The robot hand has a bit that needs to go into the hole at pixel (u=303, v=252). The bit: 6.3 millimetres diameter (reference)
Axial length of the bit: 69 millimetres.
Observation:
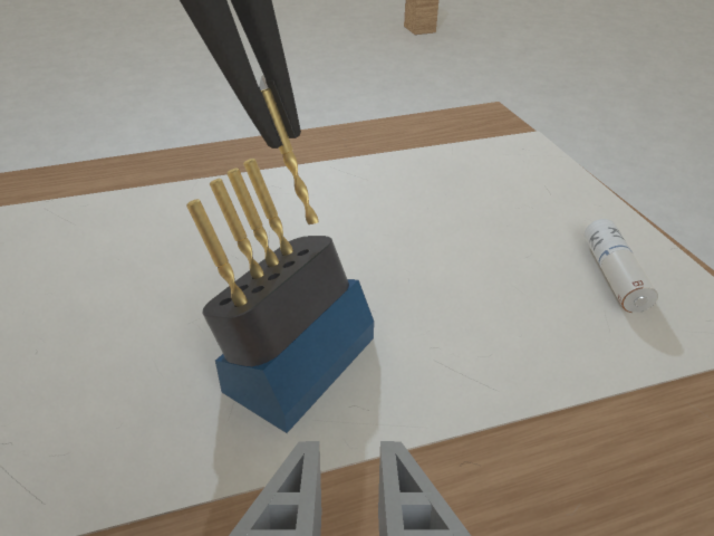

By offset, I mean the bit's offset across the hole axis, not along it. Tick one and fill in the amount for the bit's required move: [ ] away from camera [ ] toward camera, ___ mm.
Toward camera, 3.8 mm

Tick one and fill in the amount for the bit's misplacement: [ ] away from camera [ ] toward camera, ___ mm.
Away from camera, 3.8 mm

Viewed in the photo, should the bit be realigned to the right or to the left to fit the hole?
Left

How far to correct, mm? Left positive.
10.5 mm

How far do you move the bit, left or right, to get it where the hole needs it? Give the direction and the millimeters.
10.5 mm left

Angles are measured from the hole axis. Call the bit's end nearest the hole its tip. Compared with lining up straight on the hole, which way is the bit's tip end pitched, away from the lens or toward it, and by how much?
Toward the lens, 3°

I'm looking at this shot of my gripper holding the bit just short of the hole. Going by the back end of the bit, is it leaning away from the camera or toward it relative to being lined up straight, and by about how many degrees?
Away from the camera, 3°

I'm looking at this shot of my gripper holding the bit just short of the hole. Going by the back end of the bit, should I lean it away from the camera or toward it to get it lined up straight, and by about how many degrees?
Toward the camera, 3°
